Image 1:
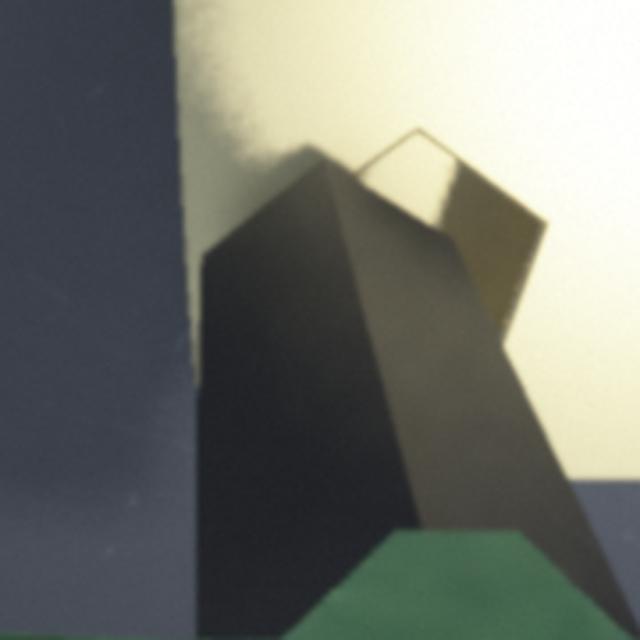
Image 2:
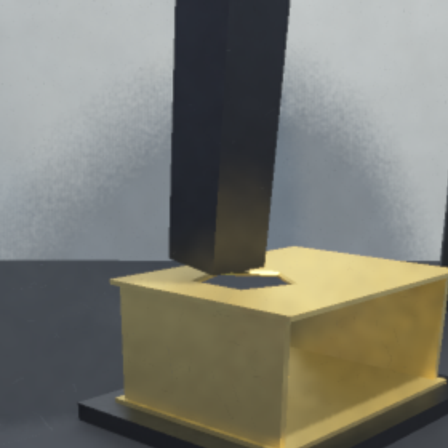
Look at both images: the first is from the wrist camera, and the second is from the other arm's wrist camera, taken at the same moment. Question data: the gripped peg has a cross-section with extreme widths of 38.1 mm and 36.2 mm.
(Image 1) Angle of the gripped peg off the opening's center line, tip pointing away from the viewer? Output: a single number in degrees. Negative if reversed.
-5

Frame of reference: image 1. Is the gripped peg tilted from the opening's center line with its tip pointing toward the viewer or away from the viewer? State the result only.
Toward

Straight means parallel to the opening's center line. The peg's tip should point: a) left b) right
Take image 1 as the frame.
b

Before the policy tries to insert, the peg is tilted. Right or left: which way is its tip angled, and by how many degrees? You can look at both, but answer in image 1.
Left, 11 degrees

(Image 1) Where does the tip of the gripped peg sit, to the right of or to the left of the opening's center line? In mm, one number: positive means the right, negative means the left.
-13

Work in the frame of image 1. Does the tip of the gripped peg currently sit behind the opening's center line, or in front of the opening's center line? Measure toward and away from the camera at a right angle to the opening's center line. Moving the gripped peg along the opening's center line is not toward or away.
Behind

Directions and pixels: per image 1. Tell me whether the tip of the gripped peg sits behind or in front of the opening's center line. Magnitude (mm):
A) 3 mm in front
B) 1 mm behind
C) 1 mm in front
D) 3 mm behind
D
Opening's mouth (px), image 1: (417, 262)
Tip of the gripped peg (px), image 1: (328, 283)
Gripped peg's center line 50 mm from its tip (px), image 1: (368, 464)
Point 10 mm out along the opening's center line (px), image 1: (416, 282)
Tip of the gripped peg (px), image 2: (217, 257)
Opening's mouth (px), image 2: (245, 278)
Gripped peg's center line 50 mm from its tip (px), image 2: (226, 123)
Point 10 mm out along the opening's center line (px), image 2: (245, 252)
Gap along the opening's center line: 7 mm
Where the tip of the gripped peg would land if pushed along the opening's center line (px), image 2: (217, 274)
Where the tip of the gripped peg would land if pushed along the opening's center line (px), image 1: (332, 269)
